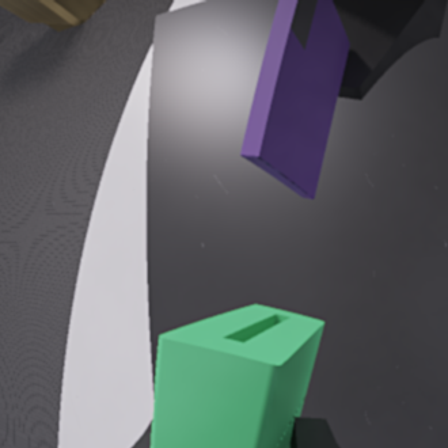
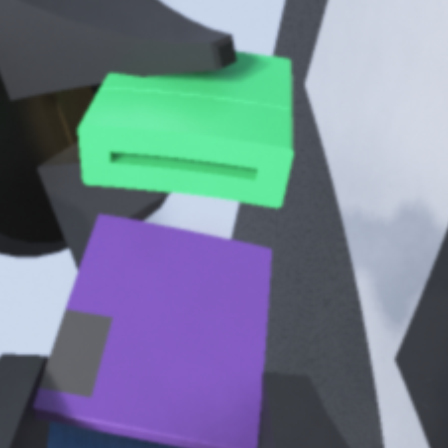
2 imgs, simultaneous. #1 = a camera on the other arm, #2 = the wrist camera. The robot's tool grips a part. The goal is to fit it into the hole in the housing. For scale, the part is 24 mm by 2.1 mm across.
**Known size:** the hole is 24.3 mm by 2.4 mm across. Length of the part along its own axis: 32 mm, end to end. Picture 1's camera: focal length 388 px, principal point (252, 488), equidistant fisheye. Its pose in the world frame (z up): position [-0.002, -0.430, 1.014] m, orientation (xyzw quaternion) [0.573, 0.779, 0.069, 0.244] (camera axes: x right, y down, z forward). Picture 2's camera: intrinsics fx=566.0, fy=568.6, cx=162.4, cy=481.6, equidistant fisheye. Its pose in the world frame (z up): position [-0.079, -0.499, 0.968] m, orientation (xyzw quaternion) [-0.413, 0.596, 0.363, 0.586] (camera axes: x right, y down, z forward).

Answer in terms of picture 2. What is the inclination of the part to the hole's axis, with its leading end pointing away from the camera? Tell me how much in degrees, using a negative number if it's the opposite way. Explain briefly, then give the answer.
If it were straight, the part would be seen about 41° from end-on
It's seen about 41° from end-on
Its rear end leans 41 - 41 = 0°
So: 0
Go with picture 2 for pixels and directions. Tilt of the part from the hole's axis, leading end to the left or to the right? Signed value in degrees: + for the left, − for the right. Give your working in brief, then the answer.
Leading end at (184, 234)
30 mm back along its center line: (146, 419)
If it were straight, that would be at (146, 419)
The difference has a component of 0.0 px to the right
At about 9.34 px/mm, that's 0.0 / 9.34 = 0.0 mm
Its rear end leans asin(0.0 / 30) = 0° that way
So: 0
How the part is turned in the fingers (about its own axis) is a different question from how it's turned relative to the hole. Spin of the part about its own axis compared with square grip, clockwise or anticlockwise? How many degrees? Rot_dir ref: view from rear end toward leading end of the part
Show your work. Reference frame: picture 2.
Across its leading end, its midline runs from (99, 218) to (269, 253)
Square in the fingers, that would run from (99, 224) to (271, 247)
So it's rolled about 5° clockwise
So: 5° clockwise
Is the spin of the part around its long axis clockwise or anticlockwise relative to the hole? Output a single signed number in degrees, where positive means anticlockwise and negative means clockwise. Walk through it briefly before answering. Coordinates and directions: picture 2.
Across its leading end, its midline runs from (99, 218) to (269, 253)
Matched to the hole, that would run from (99, 224) to (271, 247)
So it's rolled about 5° clockwise
So: -5
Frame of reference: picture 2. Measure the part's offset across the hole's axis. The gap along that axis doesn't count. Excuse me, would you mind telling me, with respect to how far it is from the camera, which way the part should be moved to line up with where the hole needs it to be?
Farther from the camera
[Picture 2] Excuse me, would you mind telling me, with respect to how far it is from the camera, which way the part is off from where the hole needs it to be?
Too near the camera
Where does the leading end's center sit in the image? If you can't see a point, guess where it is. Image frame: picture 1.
(284, 181)
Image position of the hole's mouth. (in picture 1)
(263, 325)
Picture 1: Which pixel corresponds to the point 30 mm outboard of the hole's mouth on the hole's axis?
(310, 112)
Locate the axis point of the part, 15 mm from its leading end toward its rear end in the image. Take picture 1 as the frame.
(306, 88)
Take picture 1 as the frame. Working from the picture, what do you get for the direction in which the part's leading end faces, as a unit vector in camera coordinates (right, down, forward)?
[-0.18, 0.80, 0.57]
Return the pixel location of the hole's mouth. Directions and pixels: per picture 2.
(182, 164)
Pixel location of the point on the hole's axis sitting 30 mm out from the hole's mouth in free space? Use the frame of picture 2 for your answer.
(151, 291)
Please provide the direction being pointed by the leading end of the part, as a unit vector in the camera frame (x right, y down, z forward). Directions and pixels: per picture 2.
[0.16, -0.90, 0.40]
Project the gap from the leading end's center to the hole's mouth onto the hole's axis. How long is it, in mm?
20.1 mm
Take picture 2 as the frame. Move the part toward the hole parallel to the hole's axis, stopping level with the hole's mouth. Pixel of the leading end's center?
(201, 156)
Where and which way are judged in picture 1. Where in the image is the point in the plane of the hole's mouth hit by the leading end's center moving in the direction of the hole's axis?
(255, 319)
